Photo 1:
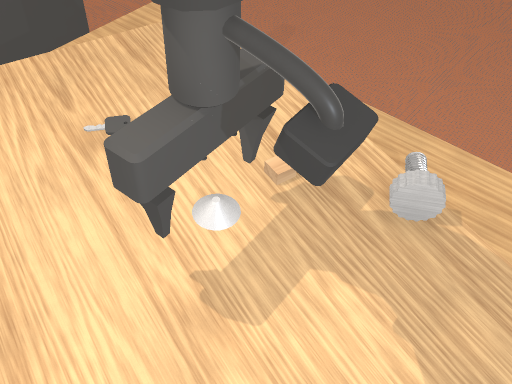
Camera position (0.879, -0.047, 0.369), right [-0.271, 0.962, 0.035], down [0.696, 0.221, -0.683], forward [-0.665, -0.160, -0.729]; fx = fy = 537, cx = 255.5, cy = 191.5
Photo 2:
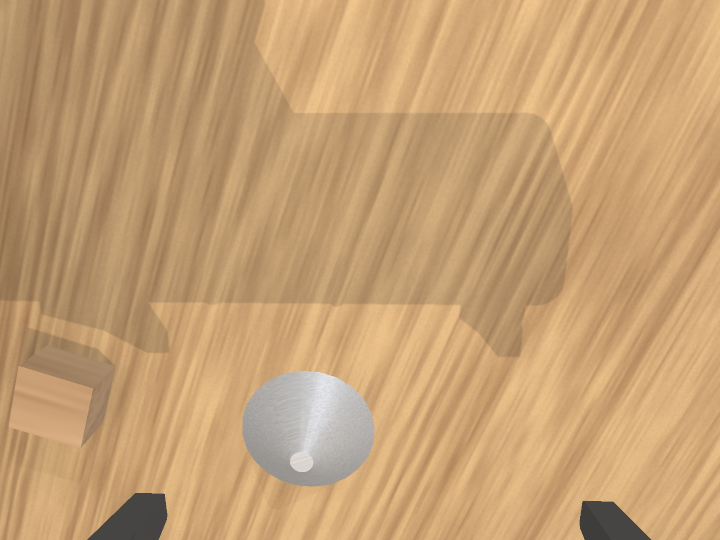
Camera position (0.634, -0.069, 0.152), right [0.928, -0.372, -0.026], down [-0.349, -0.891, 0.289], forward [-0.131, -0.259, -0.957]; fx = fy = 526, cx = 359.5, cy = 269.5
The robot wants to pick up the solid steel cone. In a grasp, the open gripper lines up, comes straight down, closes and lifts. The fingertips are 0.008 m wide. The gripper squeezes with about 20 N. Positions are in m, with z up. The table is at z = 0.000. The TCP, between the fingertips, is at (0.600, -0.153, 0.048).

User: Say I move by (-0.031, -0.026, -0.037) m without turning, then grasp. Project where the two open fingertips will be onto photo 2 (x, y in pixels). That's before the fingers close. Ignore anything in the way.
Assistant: (161, 514) and (464, 519)

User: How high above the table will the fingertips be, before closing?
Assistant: 0.011 m

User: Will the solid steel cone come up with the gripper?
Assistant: No
